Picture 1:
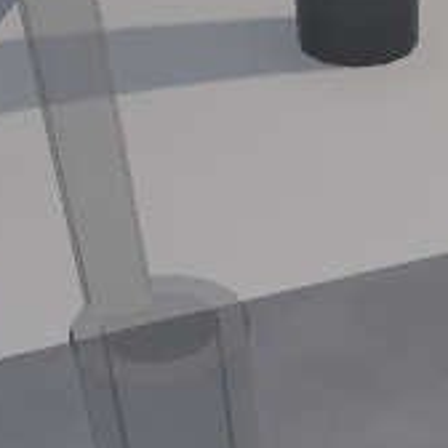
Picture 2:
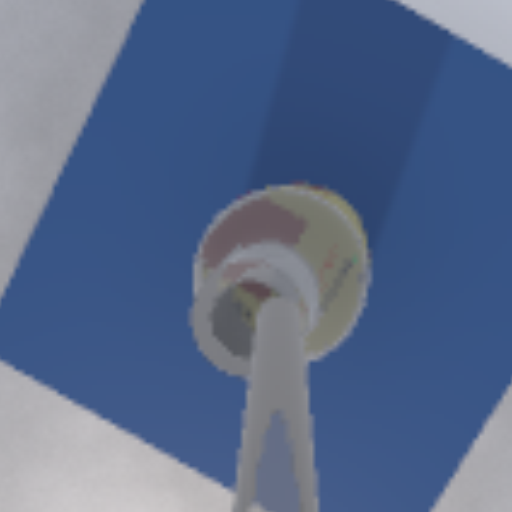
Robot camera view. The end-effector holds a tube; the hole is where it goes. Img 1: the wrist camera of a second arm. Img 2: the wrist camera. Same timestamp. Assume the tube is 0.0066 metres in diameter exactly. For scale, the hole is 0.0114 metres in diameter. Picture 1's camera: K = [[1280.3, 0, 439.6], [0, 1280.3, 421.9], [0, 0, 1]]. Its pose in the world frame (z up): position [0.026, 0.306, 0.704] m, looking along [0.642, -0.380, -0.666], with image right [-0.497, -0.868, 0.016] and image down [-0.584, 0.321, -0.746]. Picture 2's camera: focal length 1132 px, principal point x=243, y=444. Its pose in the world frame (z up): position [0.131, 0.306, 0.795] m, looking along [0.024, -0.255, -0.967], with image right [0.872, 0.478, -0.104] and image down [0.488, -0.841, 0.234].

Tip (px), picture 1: x=118, y=296
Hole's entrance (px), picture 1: x=160, y=326
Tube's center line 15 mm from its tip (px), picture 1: x=90, y=156
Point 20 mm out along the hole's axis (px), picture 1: x=130, y=145
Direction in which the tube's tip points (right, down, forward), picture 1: [0.02, 0.79, 0.61]
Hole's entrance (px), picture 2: x=248, y=319
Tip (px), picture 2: x=279, y=319
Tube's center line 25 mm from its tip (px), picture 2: x=278, y=354
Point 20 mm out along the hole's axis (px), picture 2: x=233, y=339
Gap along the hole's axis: 0.20 cm
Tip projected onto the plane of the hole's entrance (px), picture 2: x=280, y=317
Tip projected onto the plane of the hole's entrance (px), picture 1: x=121, y=312

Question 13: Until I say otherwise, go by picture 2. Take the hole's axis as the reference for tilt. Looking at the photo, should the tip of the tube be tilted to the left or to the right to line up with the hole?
To the right.

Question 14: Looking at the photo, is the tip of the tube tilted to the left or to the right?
To the left.

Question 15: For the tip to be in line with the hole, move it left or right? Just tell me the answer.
Left

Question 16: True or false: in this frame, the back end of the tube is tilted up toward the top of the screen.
False

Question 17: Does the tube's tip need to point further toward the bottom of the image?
Yes

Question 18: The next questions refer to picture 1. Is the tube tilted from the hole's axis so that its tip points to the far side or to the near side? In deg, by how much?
5° to the near side
